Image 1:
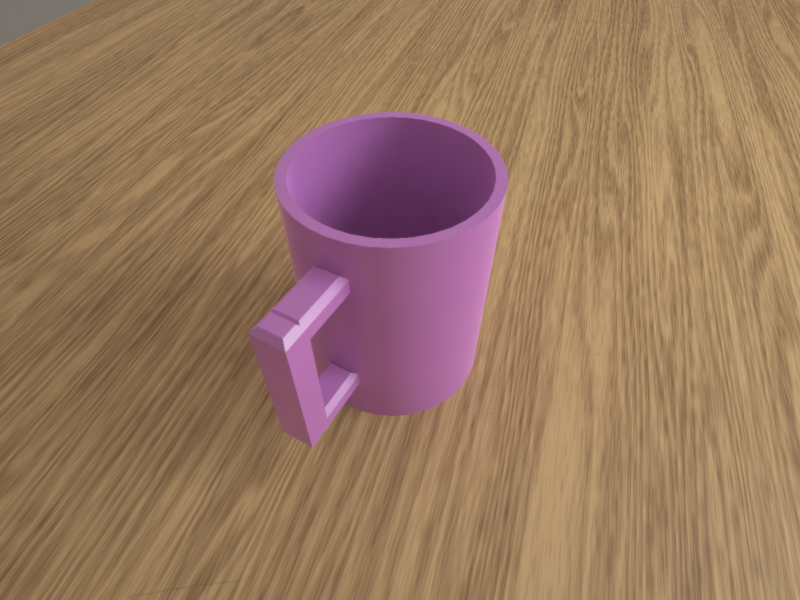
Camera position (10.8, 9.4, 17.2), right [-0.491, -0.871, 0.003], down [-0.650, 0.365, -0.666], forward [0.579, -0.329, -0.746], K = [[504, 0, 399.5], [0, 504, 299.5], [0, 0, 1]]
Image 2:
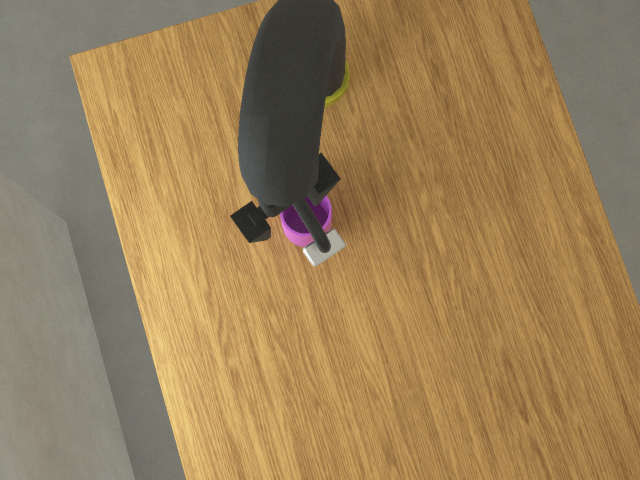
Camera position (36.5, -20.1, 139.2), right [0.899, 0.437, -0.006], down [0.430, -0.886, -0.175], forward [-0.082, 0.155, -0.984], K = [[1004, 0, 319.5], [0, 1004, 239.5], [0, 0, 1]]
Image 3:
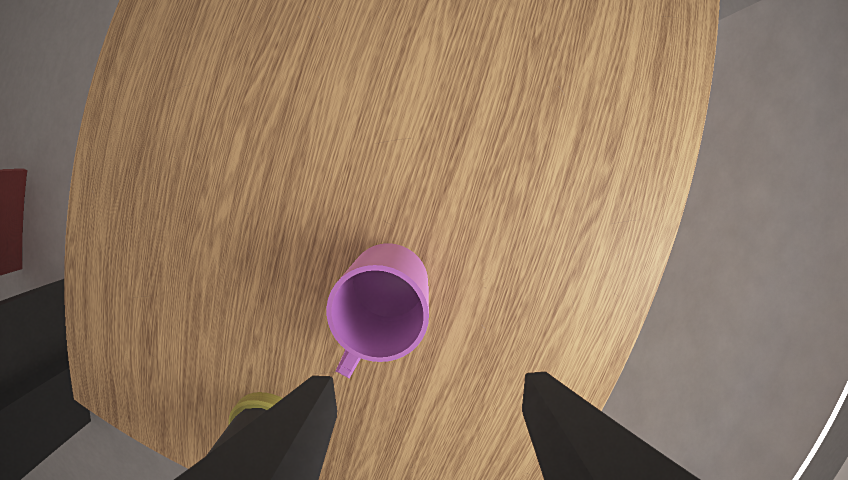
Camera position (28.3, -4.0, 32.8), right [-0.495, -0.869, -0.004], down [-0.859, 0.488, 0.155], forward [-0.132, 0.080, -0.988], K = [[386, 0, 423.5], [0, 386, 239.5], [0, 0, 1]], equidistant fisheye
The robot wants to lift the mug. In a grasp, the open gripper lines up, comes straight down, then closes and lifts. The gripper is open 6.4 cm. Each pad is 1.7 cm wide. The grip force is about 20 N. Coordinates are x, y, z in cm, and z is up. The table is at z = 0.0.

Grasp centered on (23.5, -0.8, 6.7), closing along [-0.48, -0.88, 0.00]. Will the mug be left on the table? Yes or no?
Yes
